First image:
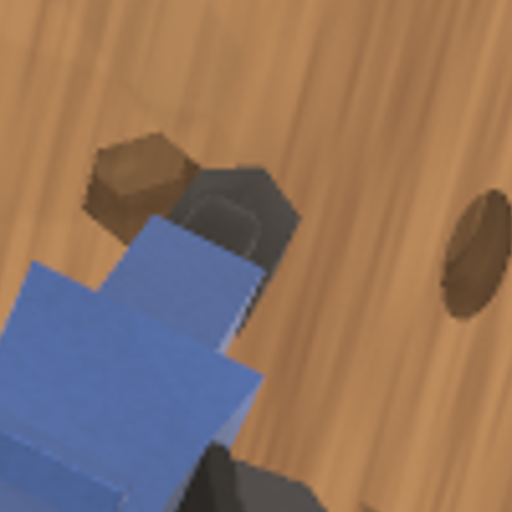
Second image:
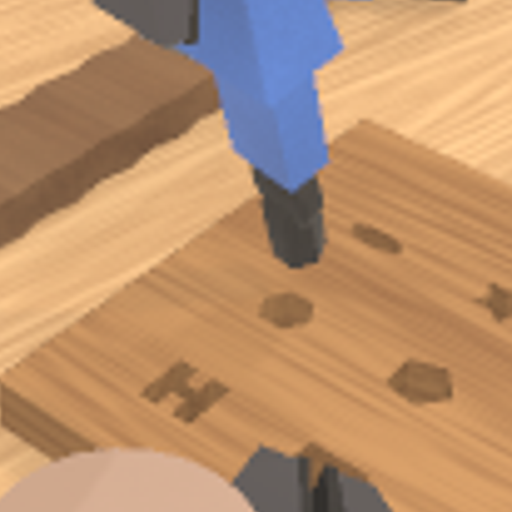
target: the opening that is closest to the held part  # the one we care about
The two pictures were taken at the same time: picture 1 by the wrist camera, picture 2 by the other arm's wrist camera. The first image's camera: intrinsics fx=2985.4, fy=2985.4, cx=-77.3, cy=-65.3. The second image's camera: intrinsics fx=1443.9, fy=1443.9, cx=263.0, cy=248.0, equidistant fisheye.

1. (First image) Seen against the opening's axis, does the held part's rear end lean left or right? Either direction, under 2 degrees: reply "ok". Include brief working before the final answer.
Tip at (239, 218)
30 mm back along its center line: (133, 383)
If it were straight, that would be at (294, 431)
The difference has a component of 146.8 px left
At about 17.94 px/mm, that's 146.8 / 17.94 = 8.2 mm
Its rear end leans asin(8.2 / 30) = 16° that way, so its tip points right
=> left

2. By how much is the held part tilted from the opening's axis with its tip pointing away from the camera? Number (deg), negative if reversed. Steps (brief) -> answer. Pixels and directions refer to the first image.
Tip at (239, 218)
30 mm back along its center line: (133, 383)
If it were straight, that would be at (294, 431)
The difference has a component of 67.7 px toward the camera
At about 16.17 px/mm, that's 67.7 / 16.17 = 4.2 mm
Its rear end leans asin(4.2 / 30) = 8° that way, so its tip points away from the camera
=> 8

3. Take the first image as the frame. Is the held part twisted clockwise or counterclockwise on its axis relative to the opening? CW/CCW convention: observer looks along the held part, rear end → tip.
clockwise
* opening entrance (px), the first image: (144, 190)
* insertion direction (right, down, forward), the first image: [0.00, -0.30, 0.95]
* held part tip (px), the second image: (300, 248)
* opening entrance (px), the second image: (286, 310)
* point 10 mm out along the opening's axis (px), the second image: (291, 257)
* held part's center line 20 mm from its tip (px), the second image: (281, 159)
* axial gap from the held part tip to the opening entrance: 7.2 mm
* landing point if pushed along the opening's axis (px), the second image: (297, 286)
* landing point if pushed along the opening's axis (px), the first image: (229, 176)

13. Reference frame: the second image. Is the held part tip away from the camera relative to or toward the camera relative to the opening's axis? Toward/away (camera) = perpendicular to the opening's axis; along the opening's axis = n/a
away

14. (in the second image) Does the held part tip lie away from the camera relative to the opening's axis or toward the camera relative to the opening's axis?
away
